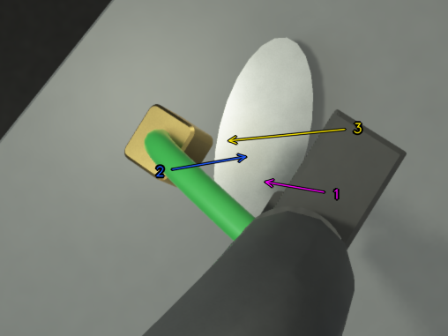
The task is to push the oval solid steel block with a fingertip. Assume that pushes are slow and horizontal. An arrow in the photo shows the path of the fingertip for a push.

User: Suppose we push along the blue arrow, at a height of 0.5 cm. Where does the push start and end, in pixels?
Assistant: From [172, 169] to [245, 156]

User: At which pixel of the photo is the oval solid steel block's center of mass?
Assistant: [264, 136]

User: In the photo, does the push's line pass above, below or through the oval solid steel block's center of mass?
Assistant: Below it

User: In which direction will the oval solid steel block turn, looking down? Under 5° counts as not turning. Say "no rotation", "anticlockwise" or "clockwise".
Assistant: anticlockwise
